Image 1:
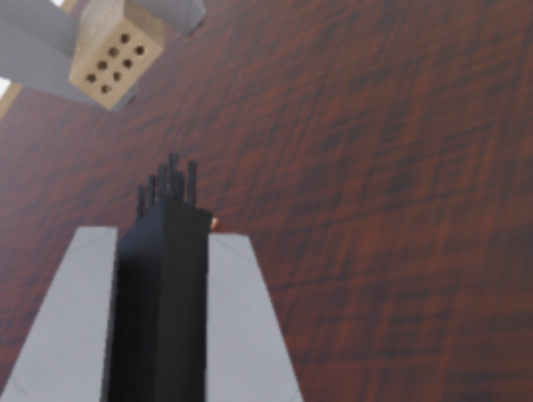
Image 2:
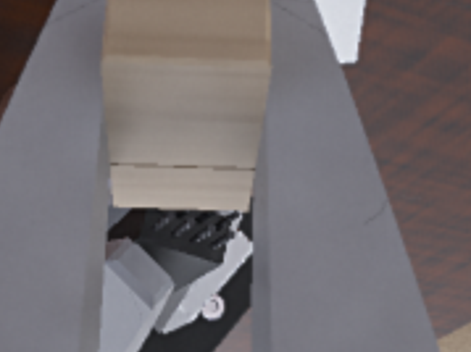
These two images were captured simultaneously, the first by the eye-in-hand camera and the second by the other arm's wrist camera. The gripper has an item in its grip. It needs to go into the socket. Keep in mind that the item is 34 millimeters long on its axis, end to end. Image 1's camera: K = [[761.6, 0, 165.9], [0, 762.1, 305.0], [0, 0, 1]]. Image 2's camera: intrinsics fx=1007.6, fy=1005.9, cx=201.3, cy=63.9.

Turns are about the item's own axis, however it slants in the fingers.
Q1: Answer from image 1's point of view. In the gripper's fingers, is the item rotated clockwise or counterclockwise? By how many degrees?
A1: 28.2° clockwise
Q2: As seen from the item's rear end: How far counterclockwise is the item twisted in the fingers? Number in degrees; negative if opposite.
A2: -28.2
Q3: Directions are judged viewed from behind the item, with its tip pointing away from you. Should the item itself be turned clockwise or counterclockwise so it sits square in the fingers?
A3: Counterclockwise
